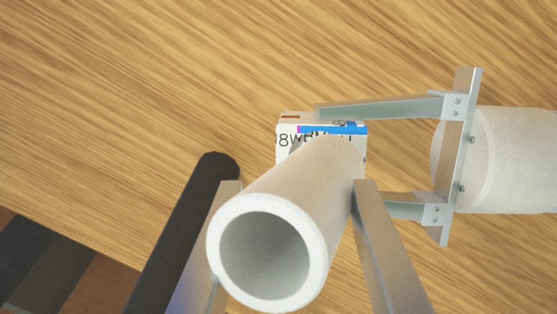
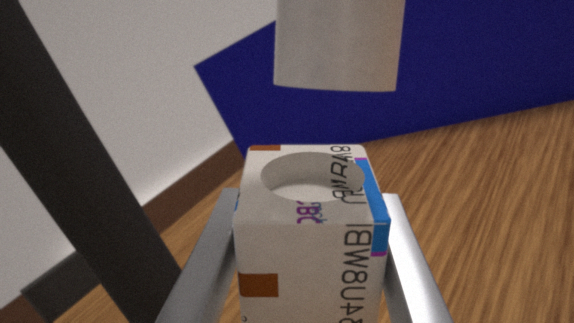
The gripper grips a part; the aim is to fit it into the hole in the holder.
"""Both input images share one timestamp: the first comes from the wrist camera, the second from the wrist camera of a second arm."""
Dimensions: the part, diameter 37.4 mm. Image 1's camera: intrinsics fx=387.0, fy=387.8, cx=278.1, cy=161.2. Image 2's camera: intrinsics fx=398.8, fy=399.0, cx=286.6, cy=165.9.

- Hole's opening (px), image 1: [317, 160]
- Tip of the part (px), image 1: [329, 168]
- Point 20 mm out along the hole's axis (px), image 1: [318, 170]
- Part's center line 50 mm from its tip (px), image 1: [307, 197]
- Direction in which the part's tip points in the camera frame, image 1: [0.30, -0.22, 0.93]
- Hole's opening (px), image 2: [312, 174]
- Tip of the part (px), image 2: [333, 86]
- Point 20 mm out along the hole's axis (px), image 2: [313, 122]
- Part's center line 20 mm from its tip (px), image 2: [338, 18]
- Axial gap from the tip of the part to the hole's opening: 34 mm
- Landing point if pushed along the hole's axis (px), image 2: [329, 181]
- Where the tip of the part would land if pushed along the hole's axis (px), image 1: [326, 151]
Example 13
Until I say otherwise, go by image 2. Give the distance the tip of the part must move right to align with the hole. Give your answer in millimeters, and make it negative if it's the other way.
-6
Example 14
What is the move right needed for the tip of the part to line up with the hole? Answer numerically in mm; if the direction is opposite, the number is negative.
-6
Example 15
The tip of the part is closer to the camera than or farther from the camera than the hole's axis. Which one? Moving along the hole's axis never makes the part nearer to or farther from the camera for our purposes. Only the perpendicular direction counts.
Closer
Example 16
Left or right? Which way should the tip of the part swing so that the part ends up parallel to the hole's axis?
Right
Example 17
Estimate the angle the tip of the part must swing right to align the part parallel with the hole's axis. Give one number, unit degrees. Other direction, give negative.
2
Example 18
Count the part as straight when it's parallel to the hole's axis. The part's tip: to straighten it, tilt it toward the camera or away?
Away, by 13°.
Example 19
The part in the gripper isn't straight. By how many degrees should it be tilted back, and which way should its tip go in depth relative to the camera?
13°, tip away from the camera
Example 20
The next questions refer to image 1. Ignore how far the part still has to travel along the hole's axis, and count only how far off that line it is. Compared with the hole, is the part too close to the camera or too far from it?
Too close
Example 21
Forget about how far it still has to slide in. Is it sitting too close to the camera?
Yes
